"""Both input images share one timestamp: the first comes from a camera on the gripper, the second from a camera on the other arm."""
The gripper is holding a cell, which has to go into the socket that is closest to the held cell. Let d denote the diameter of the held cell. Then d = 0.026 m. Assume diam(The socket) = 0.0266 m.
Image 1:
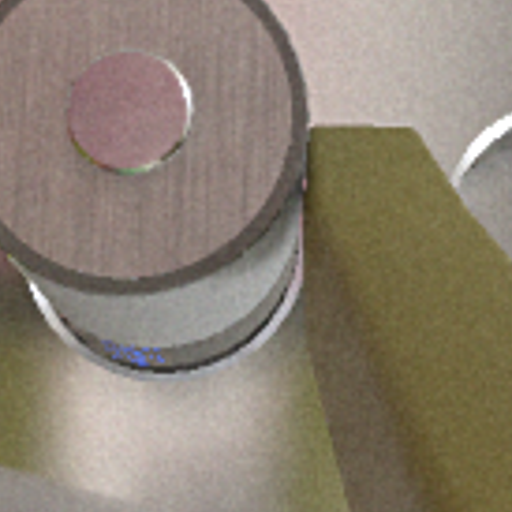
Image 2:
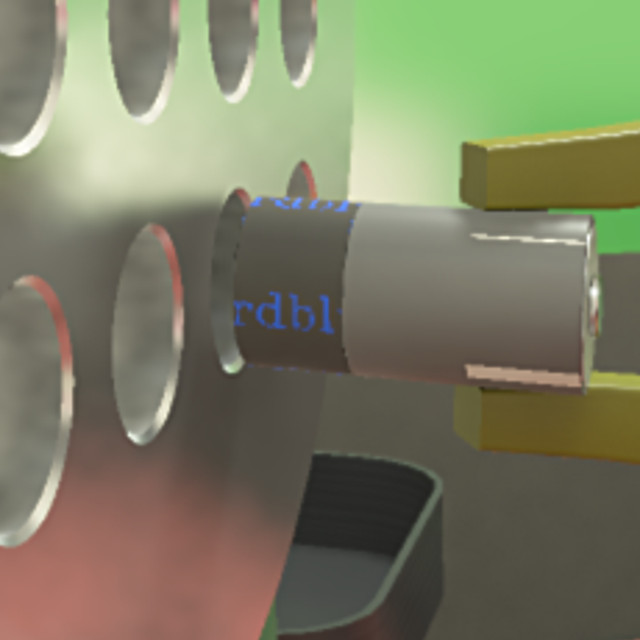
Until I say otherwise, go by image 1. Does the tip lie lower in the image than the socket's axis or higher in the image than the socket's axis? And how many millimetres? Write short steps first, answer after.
Tip at (165, 230), socket at (166, 235)
Gap along the axis ≈ 2.8 mm
Pushed straight in, it lands at (166, 235)
Its miss has a component of 0.2 px toward the top of the picture
Scale that way ≈ 10.06 px/mm
Offset = 0.2 / 10.06 = 0.0 mm
=> 0.0 mm
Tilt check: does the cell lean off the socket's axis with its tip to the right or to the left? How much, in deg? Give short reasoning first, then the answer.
Tip at (165, 230)
50 mm back along its center line: (129, 113)
If it were straight, that would be at (145, 119)
The difference has a component of 16.4 px to the left
At about 13.94 px/mm, that's 16.4 / 13.94 = 1.2 mm
Its tail end leans asin(1.2 / 50) = 1° that way, so its tip points to the right
=> 1° right
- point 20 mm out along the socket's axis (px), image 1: (160, 200)
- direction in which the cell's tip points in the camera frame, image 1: [0.00, 0.34, 0.94]
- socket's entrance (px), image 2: (237, 279)
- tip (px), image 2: (254, 280)
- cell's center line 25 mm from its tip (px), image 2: (416, 292)
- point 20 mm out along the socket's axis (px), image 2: (365, 285)
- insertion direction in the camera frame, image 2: [-0.94, -0.01, 0.34]
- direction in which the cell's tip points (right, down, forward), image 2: [-0.94, -0.03, 0.34]
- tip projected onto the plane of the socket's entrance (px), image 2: (236, 279)
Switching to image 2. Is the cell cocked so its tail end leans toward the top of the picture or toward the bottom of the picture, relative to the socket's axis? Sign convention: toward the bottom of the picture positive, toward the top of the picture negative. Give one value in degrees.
1
